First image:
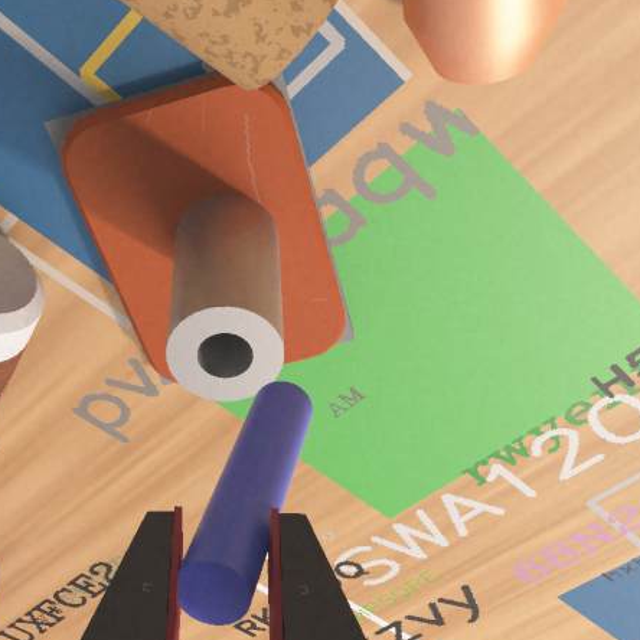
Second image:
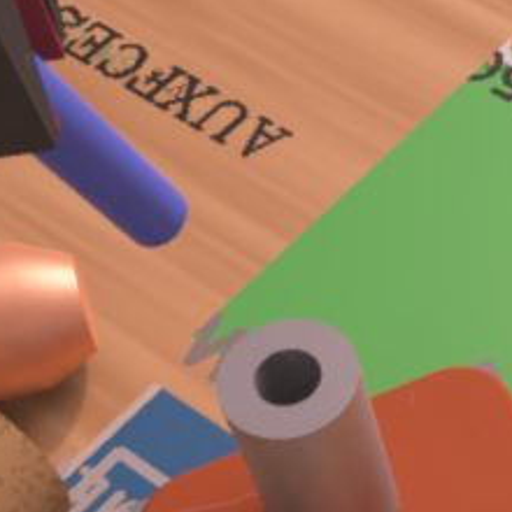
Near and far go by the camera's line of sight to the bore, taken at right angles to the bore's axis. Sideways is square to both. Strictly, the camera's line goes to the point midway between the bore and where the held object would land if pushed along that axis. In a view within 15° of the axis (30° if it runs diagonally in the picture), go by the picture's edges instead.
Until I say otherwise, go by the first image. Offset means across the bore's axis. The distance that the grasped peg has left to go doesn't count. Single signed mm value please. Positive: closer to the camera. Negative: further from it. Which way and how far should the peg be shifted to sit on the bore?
-8.5

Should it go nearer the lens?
No

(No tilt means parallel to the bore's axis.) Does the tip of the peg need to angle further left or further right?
Further left

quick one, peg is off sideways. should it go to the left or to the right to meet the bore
to the left

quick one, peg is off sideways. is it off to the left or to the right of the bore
to the right

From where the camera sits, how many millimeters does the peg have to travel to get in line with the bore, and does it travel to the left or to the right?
6.9 mm, to the left

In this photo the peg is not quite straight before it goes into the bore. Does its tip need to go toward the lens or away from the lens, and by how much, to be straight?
Toward the lens, 13°

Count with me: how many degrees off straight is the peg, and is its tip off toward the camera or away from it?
13 degrees, away from the camera.
